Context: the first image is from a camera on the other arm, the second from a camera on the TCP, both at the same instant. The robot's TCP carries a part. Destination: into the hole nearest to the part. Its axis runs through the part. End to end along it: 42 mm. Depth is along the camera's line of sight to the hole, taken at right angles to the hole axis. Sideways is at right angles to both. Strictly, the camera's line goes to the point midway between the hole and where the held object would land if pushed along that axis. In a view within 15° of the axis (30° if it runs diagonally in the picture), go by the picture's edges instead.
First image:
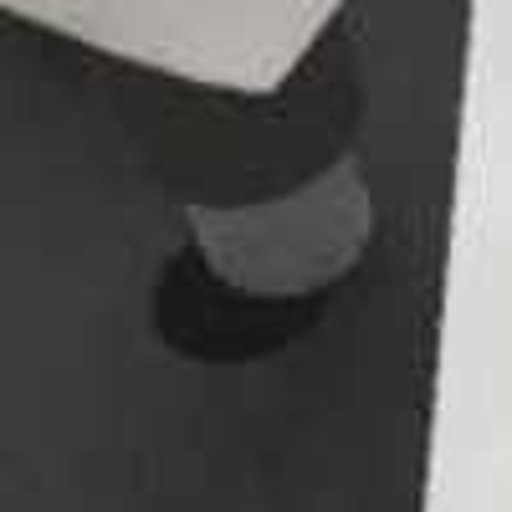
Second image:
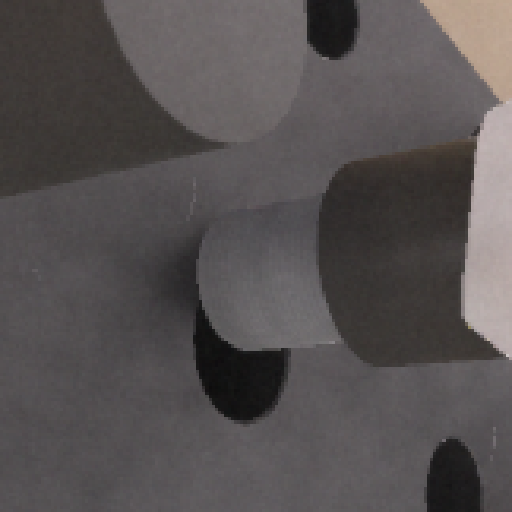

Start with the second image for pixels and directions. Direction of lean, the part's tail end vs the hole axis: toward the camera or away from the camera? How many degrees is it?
away, 2°
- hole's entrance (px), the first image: (241, 288)
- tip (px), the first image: (289, 231)
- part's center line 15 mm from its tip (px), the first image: (241, 103)
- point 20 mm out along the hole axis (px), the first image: (165, 113)
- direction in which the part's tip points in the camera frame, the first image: [0.06, 0.58, 0.81]
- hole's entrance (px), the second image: (244, 345)
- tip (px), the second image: (239, 280)
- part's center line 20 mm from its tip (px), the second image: (441, 253)
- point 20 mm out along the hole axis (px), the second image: (443, 327)
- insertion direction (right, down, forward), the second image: [-0.78, 0.14, 0.62]
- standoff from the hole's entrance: 0.0 cm
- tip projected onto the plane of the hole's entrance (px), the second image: (237, 281)
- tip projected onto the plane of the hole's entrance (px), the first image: (290, 234)

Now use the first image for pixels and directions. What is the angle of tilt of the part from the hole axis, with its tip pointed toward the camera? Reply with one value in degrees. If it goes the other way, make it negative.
-1
